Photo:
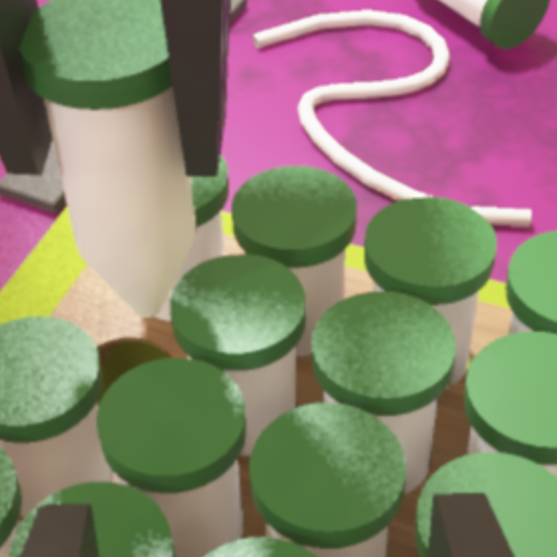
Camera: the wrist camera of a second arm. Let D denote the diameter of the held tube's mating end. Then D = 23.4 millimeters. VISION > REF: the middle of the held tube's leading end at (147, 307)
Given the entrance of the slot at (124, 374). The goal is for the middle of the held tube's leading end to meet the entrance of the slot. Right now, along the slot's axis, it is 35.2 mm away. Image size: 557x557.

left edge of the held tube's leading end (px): (133, 309)
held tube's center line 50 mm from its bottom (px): (116, 110)
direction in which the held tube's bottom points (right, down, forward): [0.05, 0.68, 0.73]
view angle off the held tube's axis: 44°
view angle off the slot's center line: 41°
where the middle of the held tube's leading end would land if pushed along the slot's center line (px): (164, 412)
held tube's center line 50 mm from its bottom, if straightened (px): (116, 110)
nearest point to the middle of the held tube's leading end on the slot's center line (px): (104, 269)
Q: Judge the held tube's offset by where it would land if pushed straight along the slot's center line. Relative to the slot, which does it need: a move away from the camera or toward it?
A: away
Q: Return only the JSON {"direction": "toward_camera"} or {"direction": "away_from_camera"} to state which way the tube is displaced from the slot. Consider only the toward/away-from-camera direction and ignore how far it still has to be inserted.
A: {"direction": "toward_camera"}
